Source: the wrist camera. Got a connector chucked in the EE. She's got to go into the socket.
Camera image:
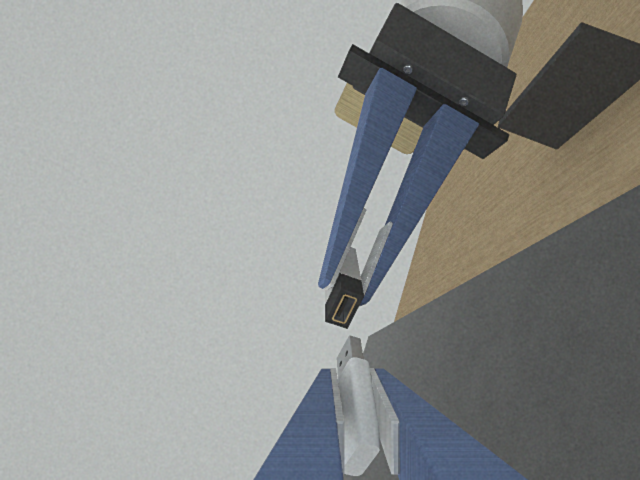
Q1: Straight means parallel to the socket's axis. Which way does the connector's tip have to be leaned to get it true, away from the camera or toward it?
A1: Away

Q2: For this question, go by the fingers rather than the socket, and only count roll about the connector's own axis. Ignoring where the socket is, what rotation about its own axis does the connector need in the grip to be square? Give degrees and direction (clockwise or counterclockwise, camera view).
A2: 21° counterclockwise
